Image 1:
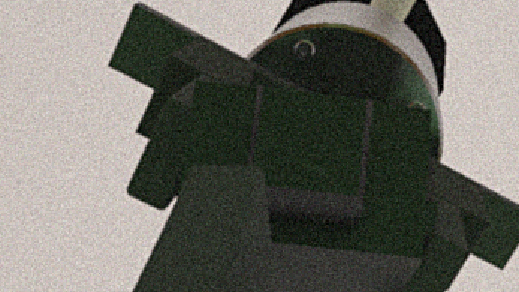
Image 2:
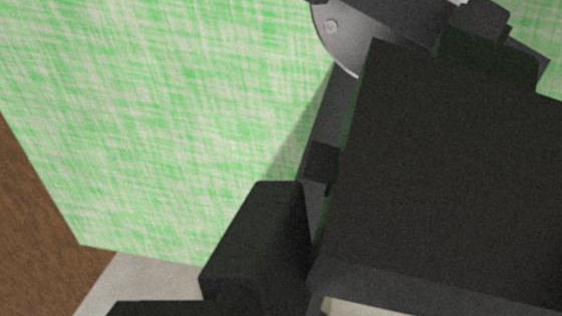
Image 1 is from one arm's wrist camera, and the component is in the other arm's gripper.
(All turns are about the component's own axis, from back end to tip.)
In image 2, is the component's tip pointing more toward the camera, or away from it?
away

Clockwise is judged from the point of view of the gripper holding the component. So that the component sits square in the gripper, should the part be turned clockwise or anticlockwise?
anticlockwise

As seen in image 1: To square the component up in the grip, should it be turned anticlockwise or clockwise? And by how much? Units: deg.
clockwise, 19°

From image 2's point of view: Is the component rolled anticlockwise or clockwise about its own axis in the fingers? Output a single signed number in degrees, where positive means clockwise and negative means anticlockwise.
19

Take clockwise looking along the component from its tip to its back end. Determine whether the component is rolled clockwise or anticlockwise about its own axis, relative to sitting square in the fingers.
anticlockwise
